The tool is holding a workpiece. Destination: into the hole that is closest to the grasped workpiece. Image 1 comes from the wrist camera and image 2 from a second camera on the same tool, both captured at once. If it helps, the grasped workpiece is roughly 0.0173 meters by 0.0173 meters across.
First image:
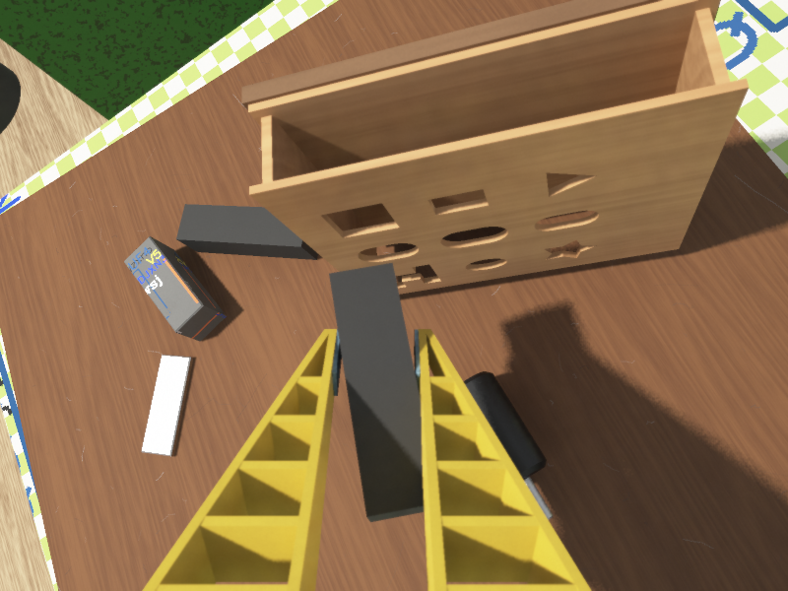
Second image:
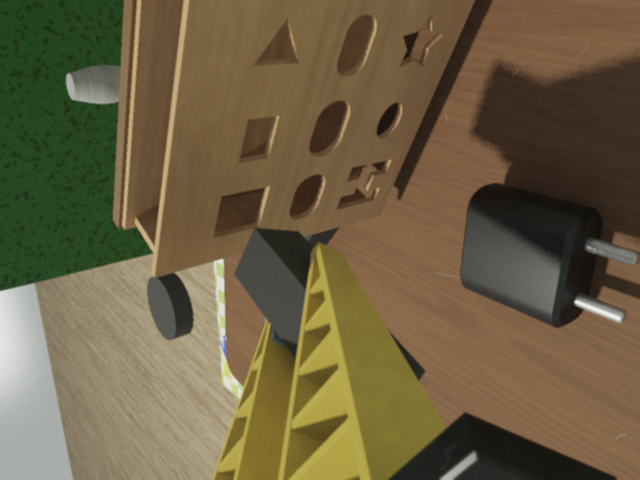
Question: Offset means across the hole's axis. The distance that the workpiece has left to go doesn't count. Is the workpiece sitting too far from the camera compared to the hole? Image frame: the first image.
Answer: No
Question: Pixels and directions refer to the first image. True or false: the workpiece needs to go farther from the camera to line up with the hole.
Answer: True
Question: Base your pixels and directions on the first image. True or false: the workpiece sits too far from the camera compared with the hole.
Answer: False
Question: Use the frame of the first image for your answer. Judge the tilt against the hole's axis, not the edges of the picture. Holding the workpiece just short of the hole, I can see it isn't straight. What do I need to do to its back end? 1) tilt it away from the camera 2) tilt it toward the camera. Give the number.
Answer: 1
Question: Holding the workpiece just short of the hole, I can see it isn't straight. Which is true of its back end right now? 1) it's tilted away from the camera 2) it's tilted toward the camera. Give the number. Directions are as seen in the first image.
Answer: 2
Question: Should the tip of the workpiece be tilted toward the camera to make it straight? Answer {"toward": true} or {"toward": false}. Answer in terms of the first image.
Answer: {"toward": true}
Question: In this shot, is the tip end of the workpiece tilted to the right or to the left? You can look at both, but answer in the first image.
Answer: It's tilted to the left.
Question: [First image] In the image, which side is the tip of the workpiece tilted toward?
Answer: Left
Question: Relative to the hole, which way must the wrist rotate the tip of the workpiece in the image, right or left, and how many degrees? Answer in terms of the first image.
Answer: Right, 6 degrees
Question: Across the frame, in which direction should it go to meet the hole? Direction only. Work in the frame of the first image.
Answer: right
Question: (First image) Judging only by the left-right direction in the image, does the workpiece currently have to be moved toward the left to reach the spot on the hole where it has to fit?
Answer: No
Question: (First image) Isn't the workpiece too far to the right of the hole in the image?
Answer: No
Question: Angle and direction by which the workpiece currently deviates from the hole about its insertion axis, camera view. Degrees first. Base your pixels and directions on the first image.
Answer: 16° clockwise
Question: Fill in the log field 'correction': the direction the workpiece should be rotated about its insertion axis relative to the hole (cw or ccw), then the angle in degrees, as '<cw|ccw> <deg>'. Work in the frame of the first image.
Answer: ccw 16
